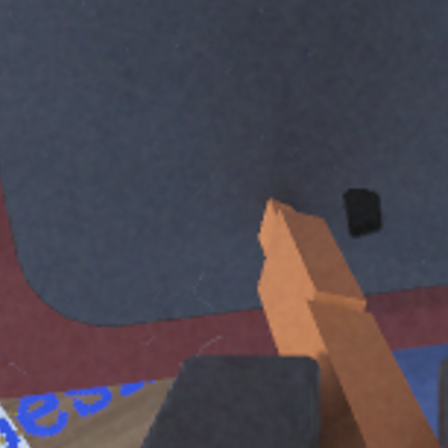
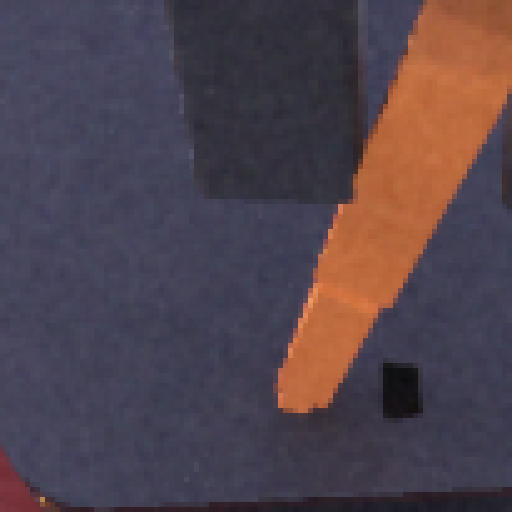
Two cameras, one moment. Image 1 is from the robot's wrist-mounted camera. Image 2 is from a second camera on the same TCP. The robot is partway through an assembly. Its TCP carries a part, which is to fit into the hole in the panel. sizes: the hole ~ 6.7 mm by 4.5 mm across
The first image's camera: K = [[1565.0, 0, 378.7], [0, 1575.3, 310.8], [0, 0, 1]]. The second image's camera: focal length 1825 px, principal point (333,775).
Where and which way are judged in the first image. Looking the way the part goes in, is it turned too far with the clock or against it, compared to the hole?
With it
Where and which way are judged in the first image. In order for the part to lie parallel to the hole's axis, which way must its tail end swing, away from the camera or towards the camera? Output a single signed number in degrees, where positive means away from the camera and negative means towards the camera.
1
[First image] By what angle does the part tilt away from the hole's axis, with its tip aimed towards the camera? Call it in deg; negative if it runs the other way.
-1
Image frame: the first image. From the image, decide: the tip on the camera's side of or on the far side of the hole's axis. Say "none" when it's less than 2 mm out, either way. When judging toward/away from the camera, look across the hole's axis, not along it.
none
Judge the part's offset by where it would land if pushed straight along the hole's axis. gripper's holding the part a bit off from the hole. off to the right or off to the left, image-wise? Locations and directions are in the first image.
to the left
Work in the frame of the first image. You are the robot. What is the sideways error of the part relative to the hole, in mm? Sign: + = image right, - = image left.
-12 mm
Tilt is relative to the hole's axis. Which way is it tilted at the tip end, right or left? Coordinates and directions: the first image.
left
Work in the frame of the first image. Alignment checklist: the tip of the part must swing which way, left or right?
right
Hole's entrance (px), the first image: (363,212)
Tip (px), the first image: (276,221)
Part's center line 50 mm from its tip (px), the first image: (332,354)
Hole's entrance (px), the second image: (401,389)
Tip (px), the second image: (299,389)
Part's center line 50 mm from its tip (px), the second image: (373,237)
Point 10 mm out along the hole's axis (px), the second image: (406,366)
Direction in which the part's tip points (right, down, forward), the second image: [-0.15, 0.07, 0.99]
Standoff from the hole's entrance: 0 mm
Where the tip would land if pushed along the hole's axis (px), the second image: (299,391)
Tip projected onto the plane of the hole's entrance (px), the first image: (276,220)
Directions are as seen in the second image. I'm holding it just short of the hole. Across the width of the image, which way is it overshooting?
To the left.
